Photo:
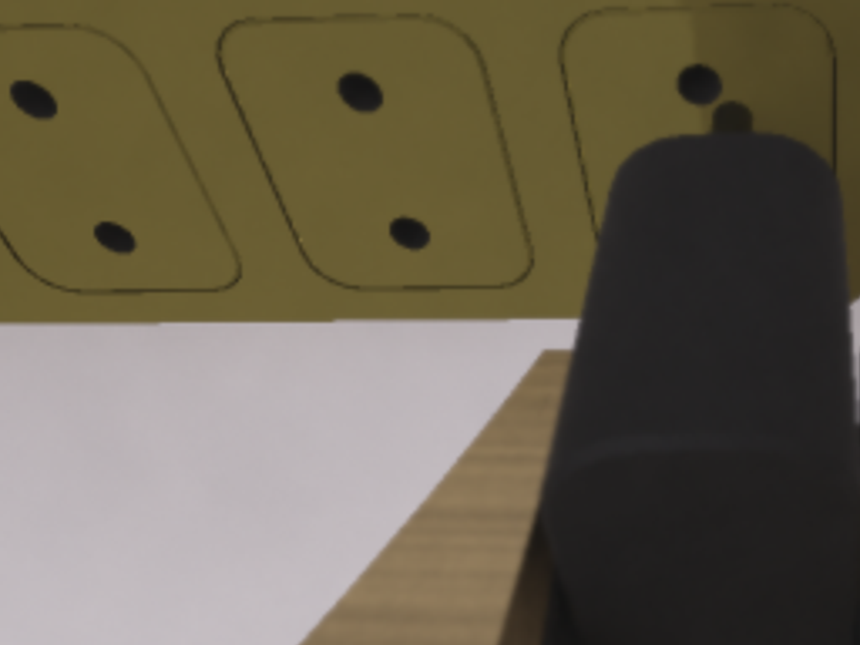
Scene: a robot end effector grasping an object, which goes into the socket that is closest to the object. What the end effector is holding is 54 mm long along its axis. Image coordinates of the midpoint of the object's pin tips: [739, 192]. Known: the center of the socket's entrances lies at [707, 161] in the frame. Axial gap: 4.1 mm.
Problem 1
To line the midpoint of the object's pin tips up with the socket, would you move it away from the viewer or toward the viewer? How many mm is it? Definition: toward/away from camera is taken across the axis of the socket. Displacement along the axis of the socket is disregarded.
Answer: 1 mm toward
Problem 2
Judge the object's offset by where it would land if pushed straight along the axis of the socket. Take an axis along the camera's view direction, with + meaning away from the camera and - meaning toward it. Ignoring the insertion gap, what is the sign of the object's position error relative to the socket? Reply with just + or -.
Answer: +
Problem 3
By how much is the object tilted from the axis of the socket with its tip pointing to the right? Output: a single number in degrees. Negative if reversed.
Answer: -2
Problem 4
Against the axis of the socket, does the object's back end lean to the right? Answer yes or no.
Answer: Yes
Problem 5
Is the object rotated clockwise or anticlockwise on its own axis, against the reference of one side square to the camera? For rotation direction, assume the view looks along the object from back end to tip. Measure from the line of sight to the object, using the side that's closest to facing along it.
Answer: Anticlockwise
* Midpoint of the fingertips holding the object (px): [734, 375]
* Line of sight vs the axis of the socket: 32 degrees
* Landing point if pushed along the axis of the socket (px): [741, 173]
